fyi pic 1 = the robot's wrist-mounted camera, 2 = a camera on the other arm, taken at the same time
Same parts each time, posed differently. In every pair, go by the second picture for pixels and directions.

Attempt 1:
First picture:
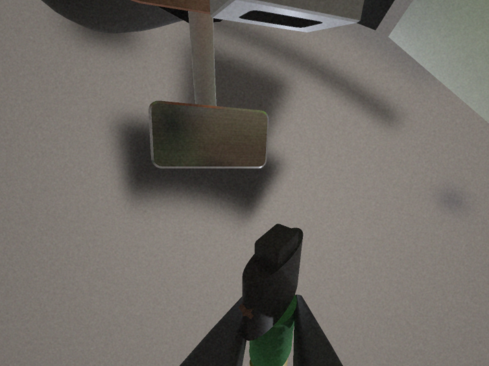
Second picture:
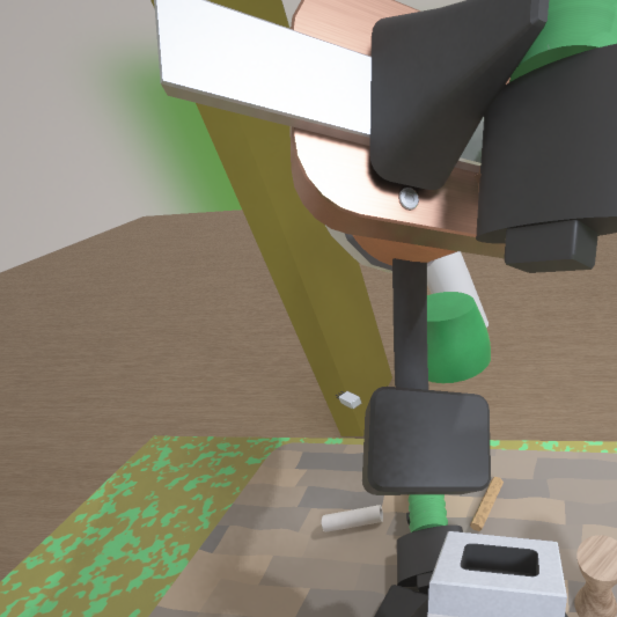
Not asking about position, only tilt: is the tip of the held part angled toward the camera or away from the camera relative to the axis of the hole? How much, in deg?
Toward, 3 deg
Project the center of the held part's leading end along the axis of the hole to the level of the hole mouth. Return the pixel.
(519, 560)

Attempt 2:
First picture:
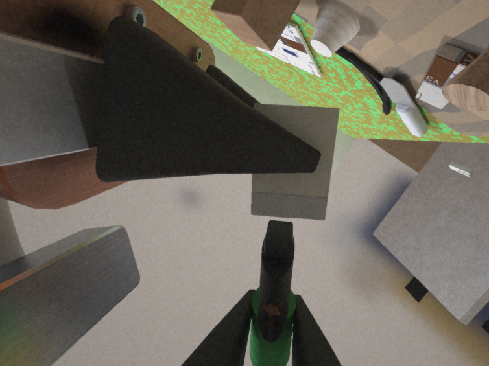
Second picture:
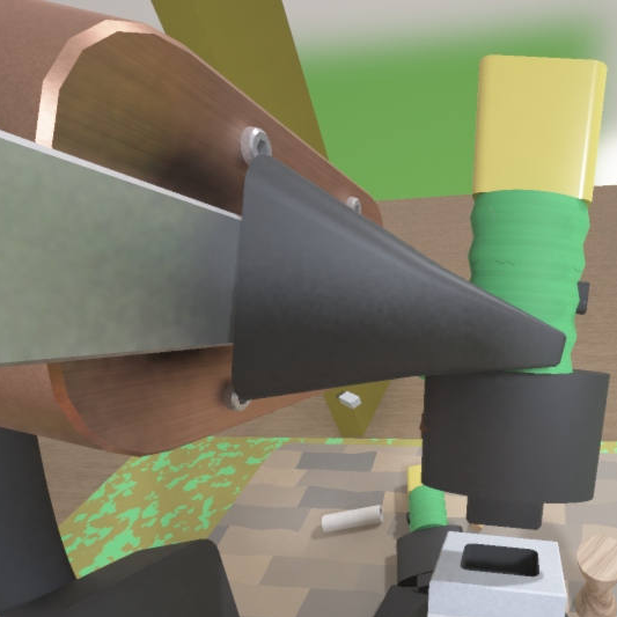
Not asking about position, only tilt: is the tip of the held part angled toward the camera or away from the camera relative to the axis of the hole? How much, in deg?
Away, 1 deg
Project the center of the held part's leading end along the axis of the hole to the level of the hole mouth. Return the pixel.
(499, 564)

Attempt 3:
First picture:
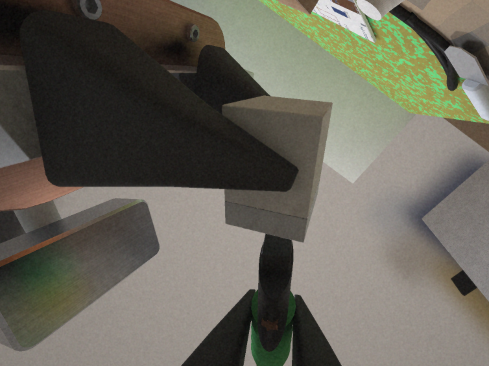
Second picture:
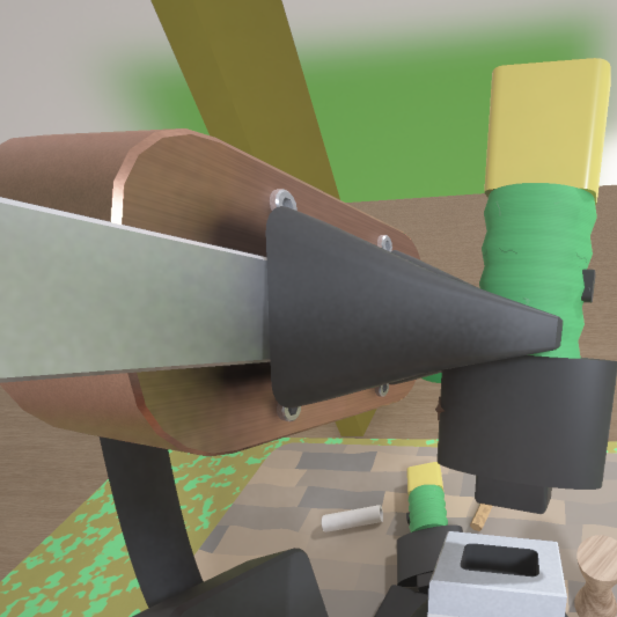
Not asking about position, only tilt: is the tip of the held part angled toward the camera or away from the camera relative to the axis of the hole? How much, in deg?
Toward, 1 deg
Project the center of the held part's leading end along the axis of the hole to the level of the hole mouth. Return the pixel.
(508, 557)
